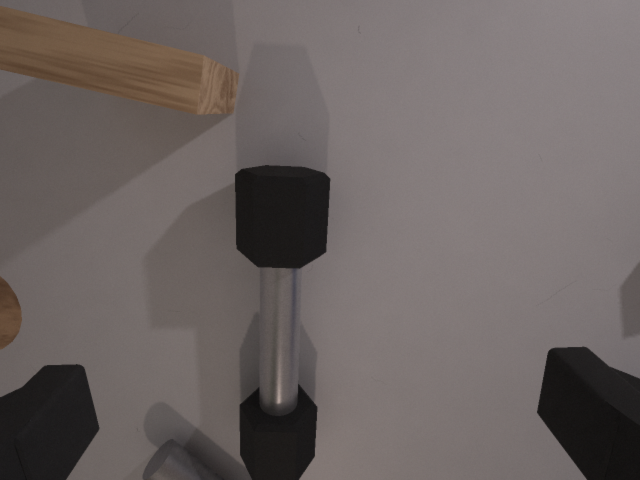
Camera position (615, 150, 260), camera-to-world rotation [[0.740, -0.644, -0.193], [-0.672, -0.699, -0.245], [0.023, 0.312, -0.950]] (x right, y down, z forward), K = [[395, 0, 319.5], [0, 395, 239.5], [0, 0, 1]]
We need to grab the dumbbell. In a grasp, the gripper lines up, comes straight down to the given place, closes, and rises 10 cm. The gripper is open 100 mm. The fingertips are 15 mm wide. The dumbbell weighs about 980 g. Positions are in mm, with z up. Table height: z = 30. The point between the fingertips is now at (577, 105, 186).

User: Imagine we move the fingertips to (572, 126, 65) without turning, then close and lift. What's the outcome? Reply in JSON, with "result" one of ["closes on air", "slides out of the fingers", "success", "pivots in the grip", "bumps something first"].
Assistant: {"result": "slides out of the fingers"}
